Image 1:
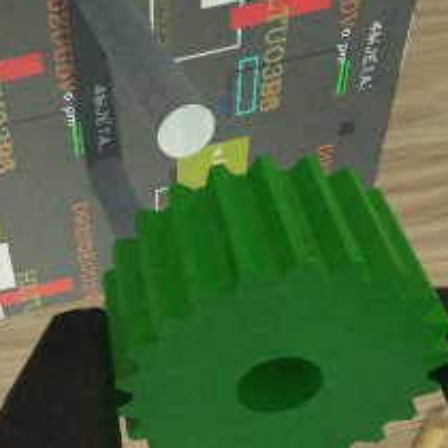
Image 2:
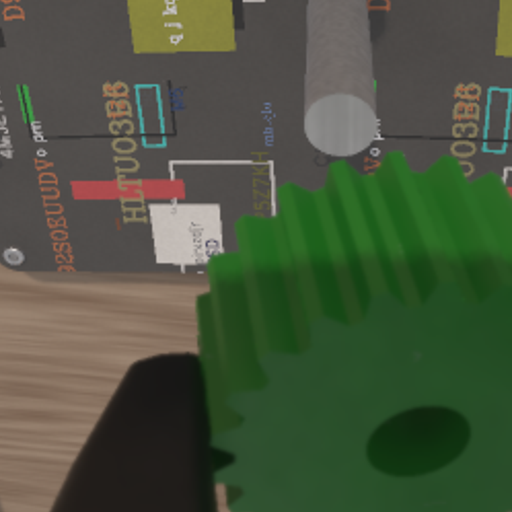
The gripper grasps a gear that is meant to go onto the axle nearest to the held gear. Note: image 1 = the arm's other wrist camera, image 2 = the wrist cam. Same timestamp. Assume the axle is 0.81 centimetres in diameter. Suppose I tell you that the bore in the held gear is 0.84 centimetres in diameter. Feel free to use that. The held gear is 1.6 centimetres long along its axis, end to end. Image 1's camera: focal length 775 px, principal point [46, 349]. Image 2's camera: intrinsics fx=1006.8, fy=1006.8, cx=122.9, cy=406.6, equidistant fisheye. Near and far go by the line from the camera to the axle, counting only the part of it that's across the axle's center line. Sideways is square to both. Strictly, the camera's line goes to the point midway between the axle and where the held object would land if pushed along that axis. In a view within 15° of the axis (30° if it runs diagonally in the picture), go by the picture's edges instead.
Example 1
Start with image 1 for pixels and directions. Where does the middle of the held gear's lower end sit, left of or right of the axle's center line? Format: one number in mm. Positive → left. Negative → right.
+3

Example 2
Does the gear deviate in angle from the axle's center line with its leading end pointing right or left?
right

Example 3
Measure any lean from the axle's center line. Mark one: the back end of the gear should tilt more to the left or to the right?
right
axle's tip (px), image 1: [186, 131]
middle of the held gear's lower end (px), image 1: [247, 279]
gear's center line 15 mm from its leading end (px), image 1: [277, 381]
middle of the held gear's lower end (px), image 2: [379, 307]
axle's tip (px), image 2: [340, 125]
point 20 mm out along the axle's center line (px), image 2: [341, 234]
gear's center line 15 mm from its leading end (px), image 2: [417, 437]
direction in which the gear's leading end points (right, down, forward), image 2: [-0.02, -0.73, 0.68]
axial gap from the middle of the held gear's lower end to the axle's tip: 30 mm
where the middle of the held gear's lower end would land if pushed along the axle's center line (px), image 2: [370, 126]
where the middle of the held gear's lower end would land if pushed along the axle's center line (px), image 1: [163, 136]
